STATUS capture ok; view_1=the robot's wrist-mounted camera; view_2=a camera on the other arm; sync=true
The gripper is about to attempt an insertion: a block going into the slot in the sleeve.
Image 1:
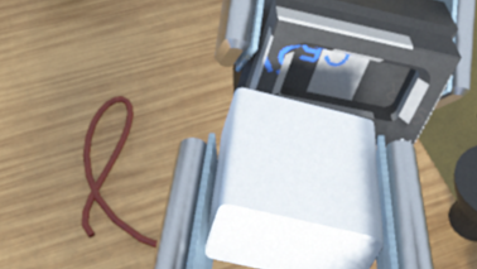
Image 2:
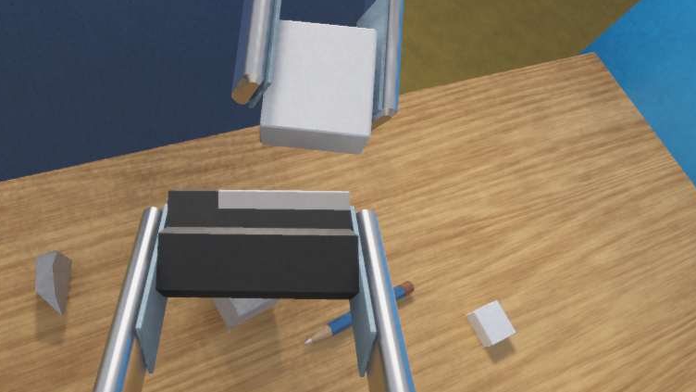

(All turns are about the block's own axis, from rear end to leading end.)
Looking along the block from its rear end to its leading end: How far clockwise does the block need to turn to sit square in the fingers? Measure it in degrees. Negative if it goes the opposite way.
-17.3
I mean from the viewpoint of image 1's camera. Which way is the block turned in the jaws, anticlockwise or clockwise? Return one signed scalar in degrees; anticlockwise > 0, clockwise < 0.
-17.3
